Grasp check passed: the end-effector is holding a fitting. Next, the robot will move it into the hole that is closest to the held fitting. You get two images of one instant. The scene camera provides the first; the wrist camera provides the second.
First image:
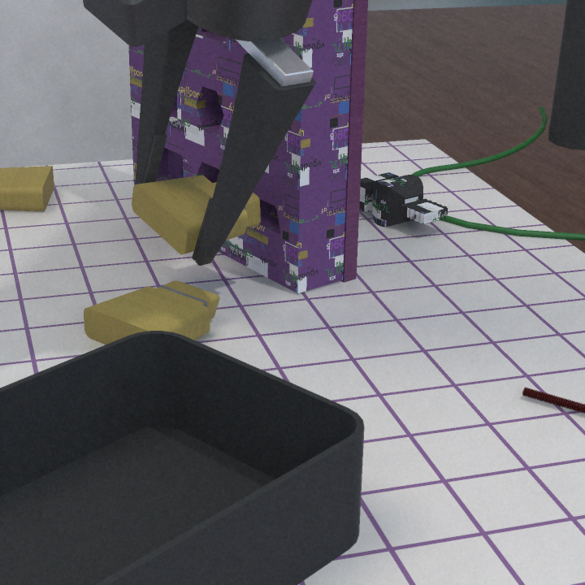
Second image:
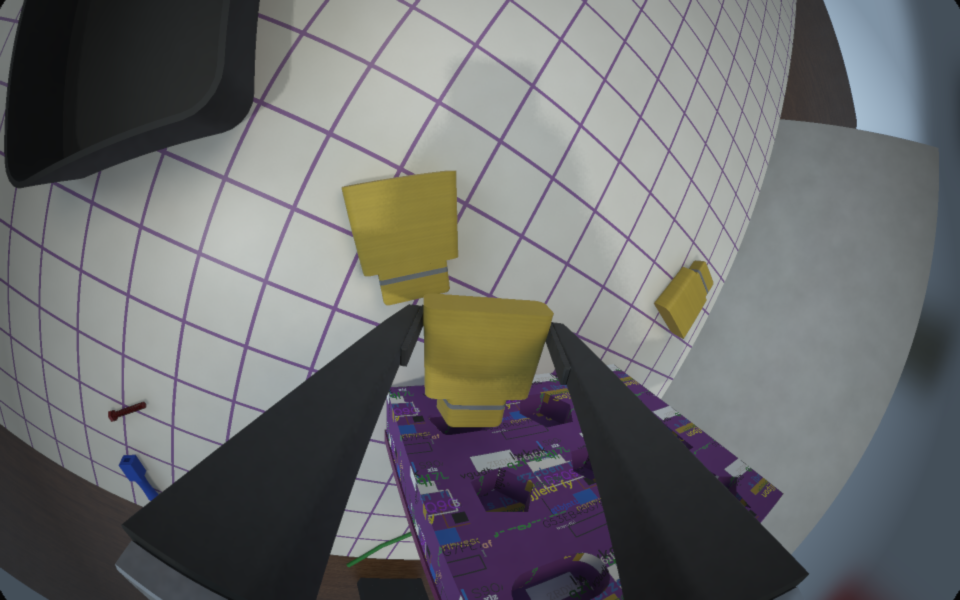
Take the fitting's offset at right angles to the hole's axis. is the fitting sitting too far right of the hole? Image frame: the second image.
yes
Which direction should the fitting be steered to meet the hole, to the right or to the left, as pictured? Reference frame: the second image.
It should be steered to the left.
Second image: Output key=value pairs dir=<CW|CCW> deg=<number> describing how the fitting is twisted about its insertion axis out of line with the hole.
dir=CW deg=13
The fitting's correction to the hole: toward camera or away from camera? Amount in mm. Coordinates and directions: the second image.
Away from camera, 10.2 mm.
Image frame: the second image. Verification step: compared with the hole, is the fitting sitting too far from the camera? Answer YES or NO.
NO
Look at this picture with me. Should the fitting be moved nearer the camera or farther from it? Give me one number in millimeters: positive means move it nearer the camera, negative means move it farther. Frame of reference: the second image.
-10.2 mm
